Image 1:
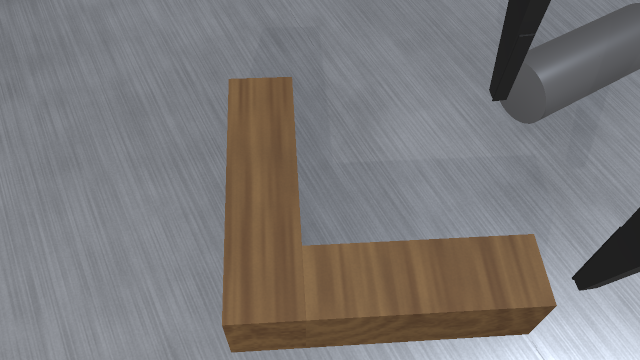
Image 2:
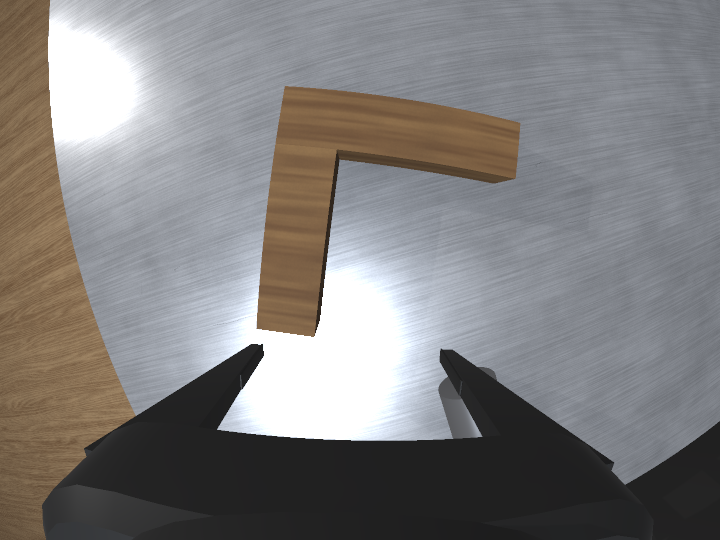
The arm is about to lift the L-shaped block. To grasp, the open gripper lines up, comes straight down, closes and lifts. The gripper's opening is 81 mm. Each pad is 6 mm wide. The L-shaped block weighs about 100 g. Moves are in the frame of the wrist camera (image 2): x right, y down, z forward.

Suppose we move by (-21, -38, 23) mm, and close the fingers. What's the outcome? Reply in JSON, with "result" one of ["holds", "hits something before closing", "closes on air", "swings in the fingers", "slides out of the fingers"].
{"result": "holds"}

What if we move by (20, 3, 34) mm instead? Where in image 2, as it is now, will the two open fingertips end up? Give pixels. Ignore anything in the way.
(316, 343) and (462, 346)
